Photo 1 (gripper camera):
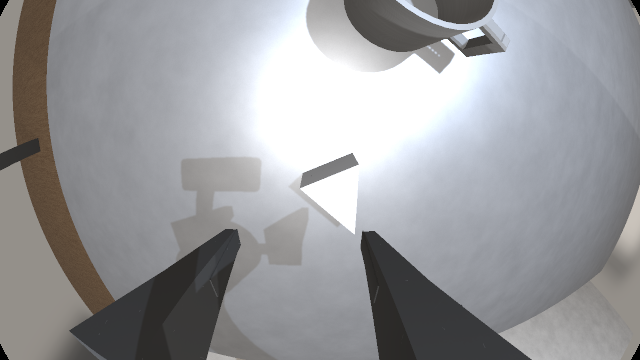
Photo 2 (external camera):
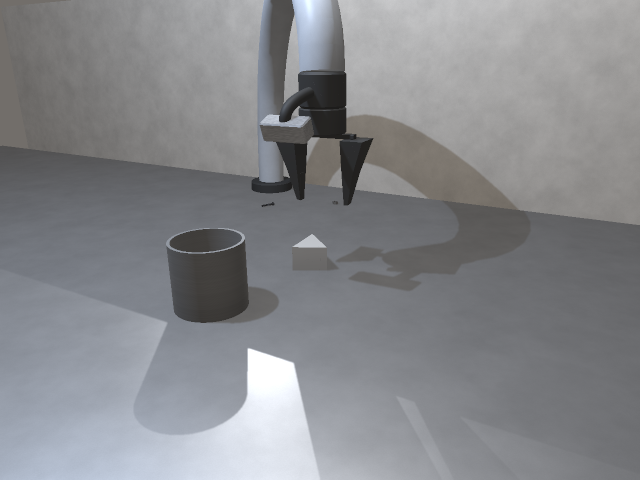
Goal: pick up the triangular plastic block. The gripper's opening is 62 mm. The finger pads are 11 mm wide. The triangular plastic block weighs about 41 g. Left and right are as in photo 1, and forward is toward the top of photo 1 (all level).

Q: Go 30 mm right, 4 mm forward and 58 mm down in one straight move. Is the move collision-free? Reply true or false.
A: true
